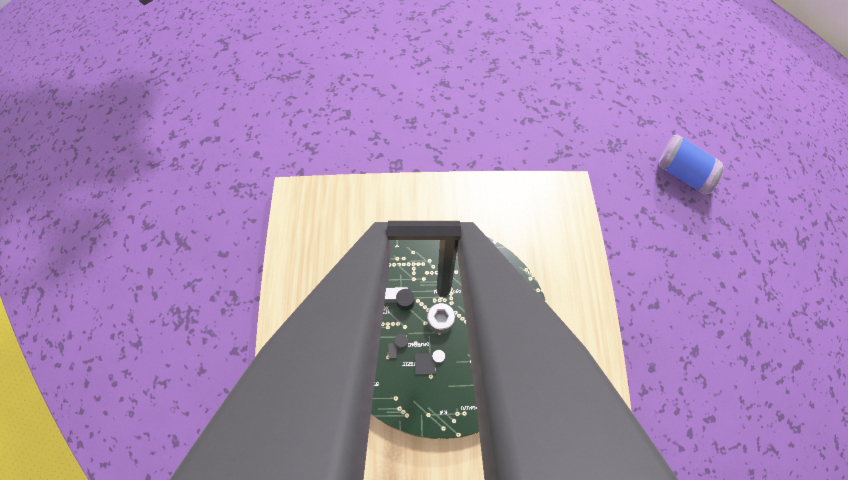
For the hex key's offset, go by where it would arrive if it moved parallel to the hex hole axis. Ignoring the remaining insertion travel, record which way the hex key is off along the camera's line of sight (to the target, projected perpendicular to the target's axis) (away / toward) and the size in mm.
Toward, 1.7 mm
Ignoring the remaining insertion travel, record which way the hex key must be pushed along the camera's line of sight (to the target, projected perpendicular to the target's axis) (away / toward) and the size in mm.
Away, 1.7 mm
